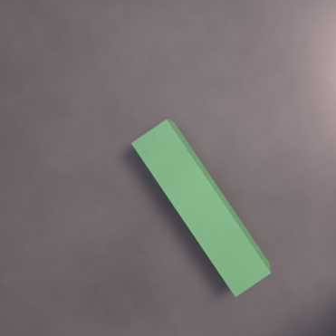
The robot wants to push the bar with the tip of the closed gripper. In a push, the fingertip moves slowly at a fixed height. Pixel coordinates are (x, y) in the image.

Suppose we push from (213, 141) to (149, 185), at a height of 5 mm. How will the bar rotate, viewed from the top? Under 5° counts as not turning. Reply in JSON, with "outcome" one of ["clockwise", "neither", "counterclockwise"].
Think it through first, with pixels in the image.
In the image, it goes mostly left.
The center of mass is at (203, 205).
The push's line passes above the center of mass.
Pushing left, above the center of mass, turns it counterclockwise.
Answer: {"outcome": "counterclockwise"}
